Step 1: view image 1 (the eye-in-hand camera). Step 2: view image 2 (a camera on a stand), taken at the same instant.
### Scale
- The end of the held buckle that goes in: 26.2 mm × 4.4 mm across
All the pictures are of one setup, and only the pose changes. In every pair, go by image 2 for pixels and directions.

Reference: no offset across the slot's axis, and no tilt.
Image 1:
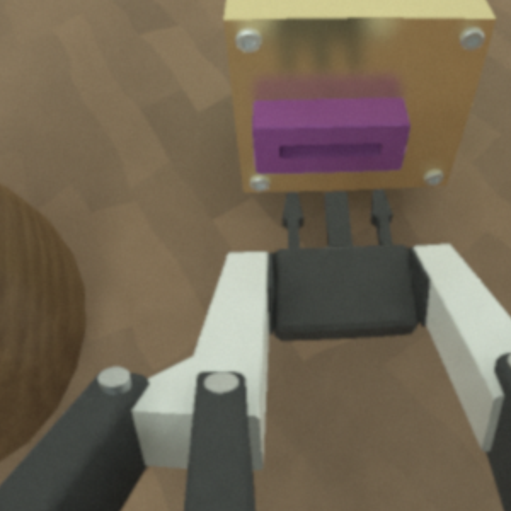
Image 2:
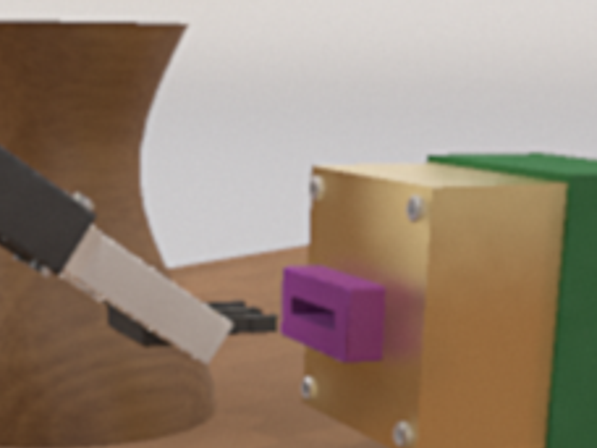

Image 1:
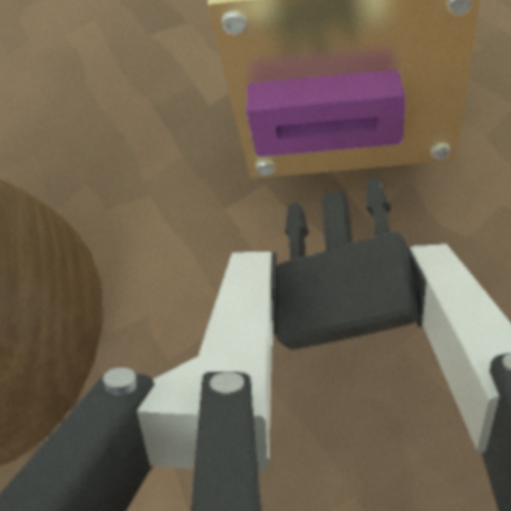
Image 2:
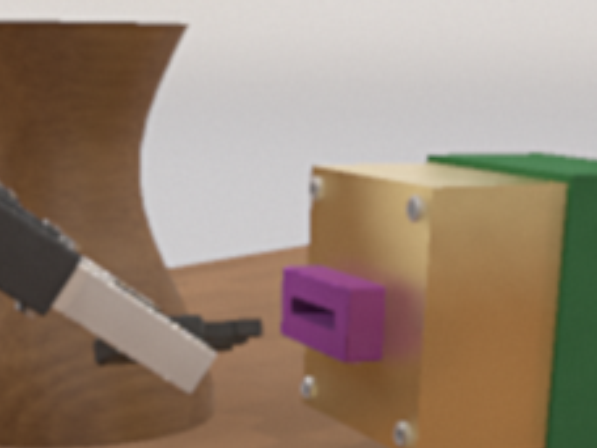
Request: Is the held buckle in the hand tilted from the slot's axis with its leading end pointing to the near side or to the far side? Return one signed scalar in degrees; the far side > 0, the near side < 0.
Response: 0.0

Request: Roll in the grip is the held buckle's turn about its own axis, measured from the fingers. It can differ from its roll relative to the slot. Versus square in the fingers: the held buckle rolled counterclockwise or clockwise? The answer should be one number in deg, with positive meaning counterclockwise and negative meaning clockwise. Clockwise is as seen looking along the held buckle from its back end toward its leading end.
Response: 25.8

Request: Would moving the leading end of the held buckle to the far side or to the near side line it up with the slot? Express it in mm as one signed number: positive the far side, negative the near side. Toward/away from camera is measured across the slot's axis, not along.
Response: -0.8

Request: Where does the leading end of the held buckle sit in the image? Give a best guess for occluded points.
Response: (245, 335)

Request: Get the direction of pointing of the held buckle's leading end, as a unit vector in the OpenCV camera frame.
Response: [0.94, -0.09, 0.32]

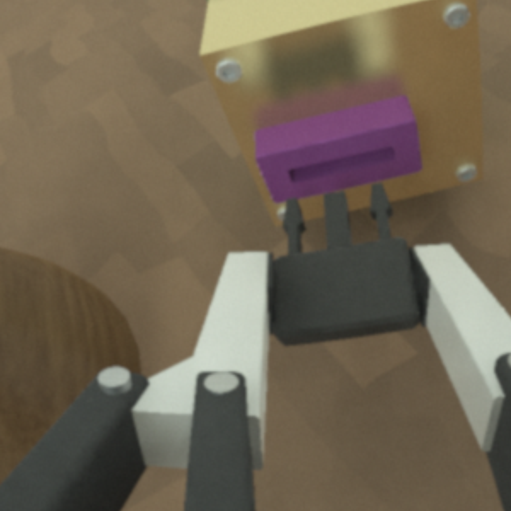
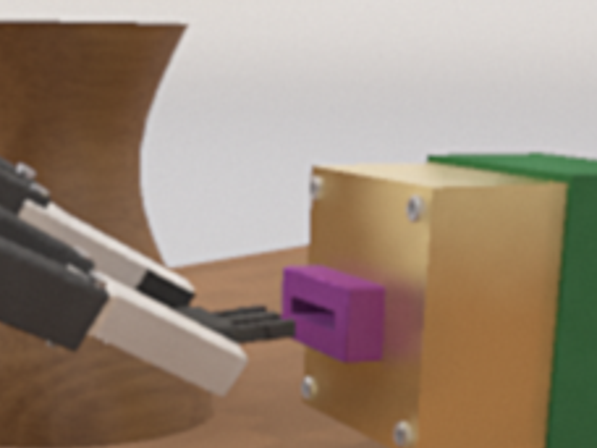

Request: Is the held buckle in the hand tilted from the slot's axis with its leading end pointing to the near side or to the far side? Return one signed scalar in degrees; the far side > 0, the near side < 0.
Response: -4.0

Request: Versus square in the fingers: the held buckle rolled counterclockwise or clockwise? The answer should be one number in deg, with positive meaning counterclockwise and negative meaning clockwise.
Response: 13.7

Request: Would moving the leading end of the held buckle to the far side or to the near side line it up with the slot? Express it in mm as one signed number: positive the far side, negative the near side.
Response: -3.3

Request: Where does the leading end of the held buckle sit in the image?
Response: (279, 320)

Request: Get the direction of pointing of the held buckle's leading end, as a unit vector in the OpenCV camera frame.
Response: [0.96, -0.16, 0.25]

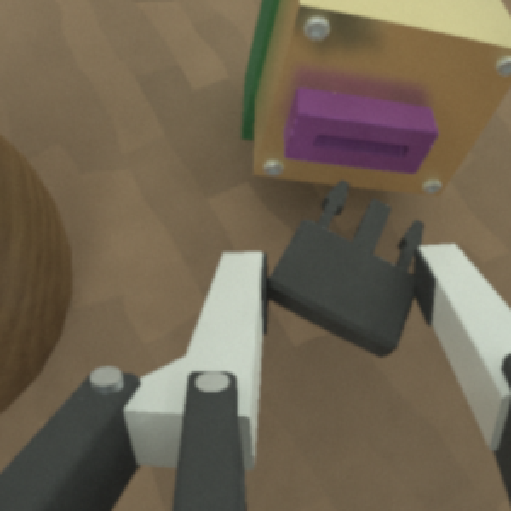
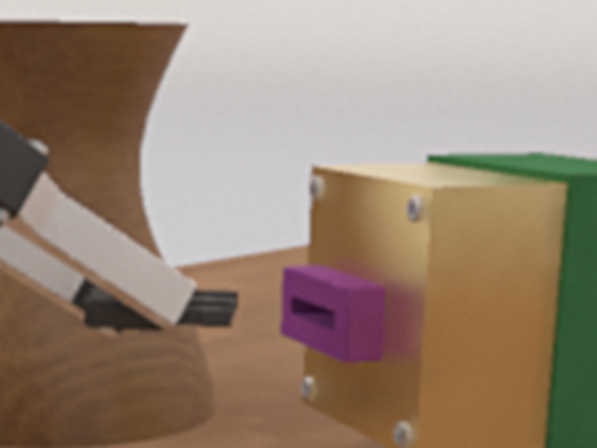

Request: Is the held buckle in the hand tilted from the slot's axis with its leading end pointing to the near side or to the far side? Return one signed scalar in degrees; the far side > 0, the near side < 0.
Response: -25.4

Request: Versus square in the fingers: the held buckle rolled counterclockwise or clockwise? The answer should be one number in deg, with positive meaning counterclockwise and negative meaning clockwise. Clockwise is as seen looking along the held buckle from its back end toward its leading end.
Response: -17.8

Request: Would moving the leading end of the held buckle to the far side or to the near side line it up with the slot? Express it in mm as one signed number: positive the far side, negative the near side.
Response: 1.7

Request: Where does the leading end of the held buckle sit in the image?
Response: (235, 308)

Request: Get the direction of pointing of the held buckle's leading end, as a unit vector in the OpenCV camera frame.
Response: [0.99, 0.06, -0.10]

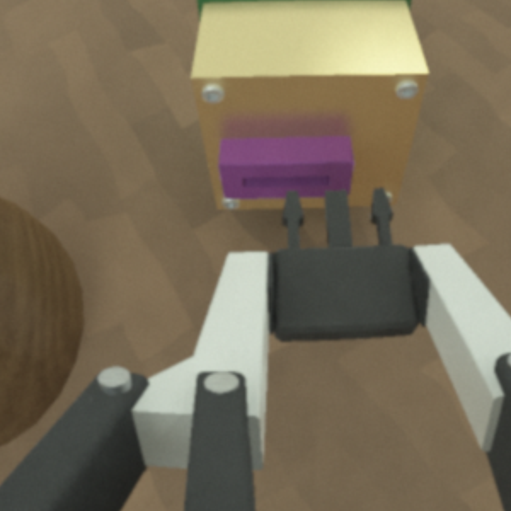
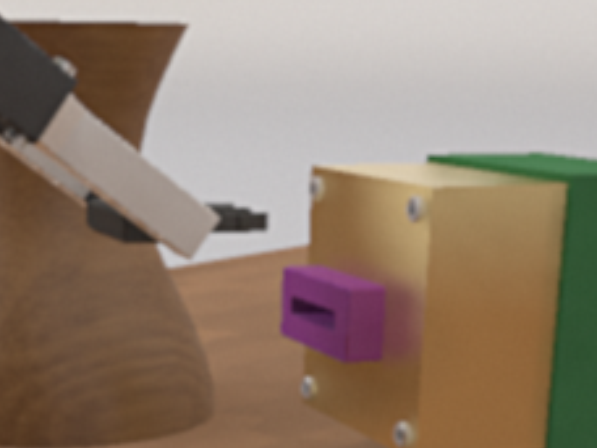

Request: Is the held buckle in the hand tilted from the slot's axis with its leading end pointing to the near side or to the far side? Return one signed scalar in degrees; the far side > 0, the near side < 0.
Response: 0.0

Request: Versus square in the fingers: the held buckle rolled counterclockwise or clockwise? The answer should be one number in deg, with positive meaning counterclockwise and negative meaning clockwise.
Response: 0.0

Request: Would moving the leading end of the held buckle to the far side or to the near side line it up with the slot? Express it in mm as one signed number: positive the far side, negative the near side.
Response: 15.6

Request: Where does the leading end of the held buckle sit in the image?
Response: (248, 216)

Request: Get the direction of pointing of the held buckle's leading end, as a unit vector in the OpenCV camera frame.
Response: [0.94, -0.09, 0.32]

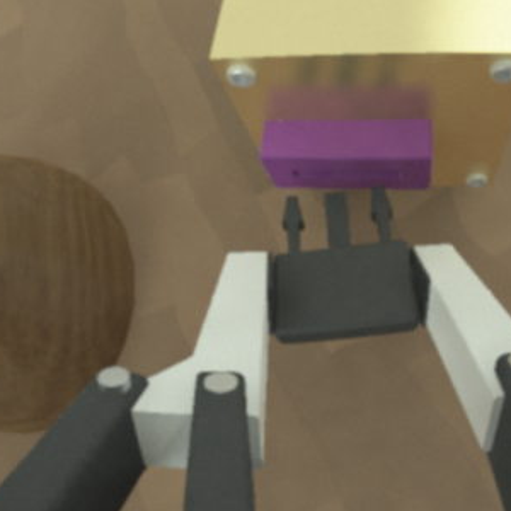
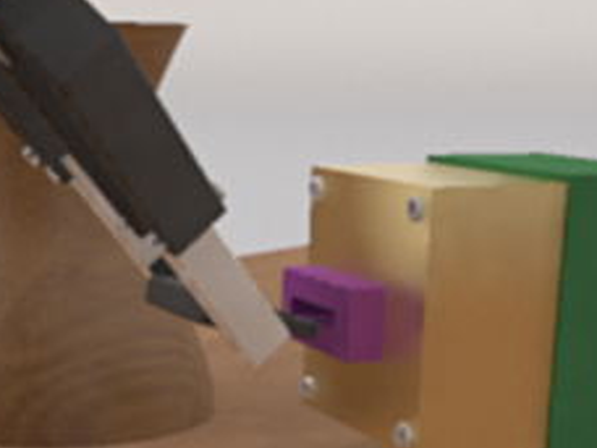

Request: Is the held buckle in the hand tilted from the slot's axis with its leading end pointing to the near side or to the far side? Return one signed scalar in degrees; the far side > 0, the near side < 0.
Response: 12.6

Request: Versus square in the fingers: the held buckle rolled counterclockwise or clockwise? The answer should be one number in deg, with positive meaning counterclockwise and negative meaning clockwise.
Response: 8.4

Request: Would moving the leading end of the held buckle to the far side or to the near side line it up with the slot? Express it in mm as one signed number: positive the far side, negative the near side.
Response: -3.5

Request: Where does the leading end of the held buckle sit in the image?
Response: (291, 322)

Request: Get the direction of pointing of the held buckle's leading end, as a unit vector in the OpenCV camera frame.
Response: [0.84, 0.09, 0.53]
